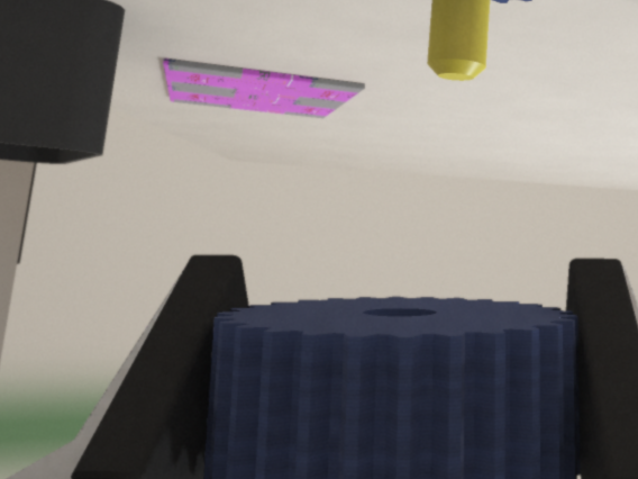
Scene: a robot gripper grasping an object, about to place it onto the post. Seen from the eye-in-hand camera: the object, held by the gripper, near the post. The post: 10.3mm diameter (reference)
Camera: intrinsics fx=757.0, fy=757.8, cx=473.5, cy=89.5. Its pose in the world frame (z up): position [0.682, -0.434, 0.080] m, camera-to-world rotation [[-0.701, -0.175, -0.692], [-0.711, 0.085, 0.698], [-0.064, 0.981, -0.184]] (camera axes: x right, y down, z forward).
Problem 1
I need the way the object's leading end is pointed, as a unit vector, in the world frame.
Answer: [0.04, 0.04, -1.00]

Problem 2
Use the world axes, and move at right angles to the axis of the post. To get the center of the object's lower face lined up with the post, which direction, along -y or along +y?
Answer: +y

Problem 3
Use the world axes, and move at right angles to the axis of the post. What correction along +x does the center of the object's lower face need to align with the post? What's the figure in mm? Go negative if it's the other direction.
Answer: -15.0

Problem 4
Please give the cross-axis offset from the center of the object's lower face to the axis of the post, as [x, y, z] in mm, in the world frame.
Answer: [-15.0, 7.8, 0.0]

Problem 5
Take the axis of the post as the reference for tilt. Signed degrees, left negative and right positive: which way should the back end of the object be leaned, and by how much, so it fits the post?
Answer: -3°

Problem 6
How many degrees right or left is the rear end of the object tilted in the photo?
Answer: 3° right.

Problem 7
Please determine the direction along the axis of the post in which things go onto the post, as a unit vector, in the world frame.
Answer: [0.00, 0.00, -1.00]

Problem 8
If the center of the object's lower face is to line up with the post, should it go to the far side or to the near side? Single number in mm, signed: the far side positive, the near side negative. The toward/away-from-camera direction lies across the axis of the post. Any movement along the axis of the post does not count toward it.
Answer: 15.8

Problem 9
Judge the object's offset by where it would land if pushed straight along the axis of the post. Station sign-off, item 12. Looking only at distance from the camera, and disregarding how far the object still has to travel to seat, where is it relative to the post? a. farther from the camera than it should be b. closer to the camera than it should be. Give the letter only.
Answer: b

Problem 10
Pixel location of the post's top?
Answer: (455, 76)

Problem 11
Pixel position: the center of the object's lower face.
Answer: (400, 312)

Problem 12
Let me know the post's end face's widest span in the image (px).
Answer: 36

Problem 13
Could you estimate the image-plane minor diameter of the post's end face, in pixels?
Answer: 7

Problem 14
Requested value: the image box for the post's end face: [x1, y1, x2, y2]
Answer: [437, 73, 473, 80]

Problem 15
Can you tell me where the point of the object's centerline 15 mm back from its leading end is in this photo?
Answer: (397, 423)

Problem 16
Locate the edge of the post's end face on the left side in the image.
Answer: (437, 75)

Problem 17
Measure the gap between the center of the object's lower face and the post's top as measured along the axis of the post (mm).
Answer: 38.0

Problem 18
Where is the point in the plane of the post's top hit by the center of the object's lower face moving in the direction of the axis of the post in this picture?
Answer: (420, 53)

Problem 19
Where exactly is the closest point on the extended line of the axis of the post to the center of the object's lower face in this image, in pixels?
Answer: (440, 303)

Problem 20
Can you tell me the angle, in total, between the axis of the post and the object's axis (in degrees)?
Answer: 3
